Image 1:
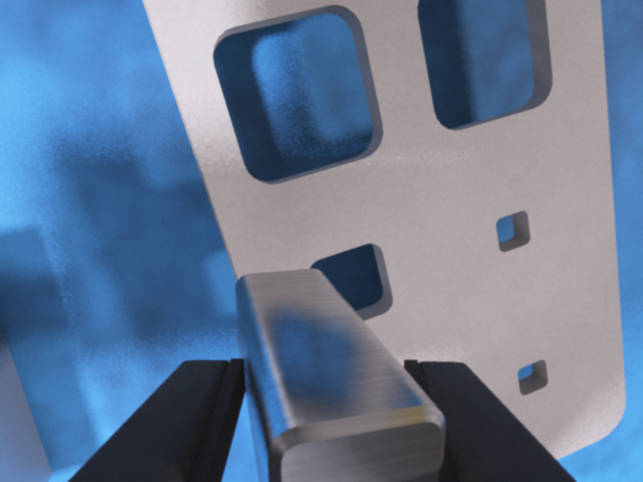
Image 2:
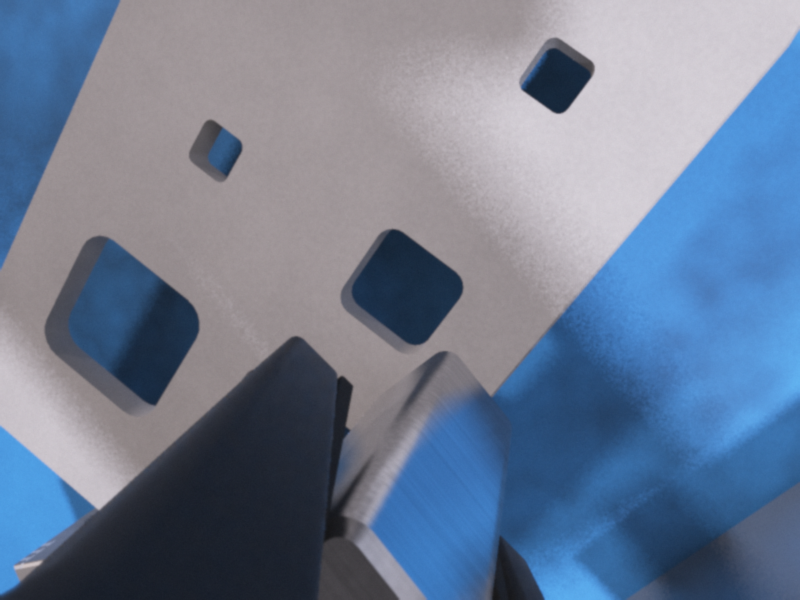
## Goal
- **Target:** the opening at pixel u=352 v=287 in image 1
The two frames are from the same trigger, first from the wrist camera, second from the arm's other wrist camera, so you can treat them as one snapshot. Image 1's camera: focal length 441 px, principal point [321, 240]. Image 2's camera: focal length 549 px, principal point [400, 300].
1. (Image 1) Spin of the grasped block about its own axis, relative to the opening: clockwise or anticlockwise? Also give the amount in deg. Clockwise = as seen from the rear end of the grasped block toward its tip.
14° clockwise
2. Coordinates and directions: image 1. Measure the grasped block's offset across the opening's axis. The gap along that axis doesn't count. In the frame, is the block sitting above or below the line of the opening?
Above
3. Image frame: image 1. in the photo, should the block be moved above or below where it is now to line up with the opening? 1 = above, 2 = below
2
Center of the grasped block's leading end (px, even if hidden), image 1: [281, 311]
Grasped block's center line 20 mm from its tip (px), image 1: [305, 368]
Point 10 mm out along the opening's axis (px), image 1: [368, 304]
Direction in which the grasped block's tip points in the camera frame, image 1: [-0.25, -0.22, 0.94]
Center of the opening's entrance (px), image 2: [400, 292]
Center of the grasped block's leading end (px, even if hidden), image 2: [441, 415]
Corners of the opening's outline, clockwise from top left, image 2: [388, 220], [471, 283], [411, 361], [333, 301]
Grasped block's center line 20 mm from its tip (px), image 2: [410, 486]
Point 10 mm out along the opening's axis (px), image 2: [383, 303]
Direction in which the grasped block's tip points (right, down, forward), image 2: [0.24, -0.18, 0.95]
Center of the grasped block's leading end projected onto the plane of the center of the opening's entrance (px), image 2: [456, 382]
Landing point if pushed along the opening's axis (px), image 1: [270, 285]
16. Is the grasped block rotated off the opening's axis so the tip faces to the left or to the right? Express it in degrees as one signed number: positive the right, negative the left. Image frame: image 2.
0
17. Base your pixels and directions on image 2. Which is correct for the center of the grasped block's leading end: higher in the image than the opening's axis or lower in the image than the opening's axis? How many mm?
14.9 mm lower
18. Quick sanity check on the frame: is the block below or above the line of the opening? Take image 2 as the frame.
Below
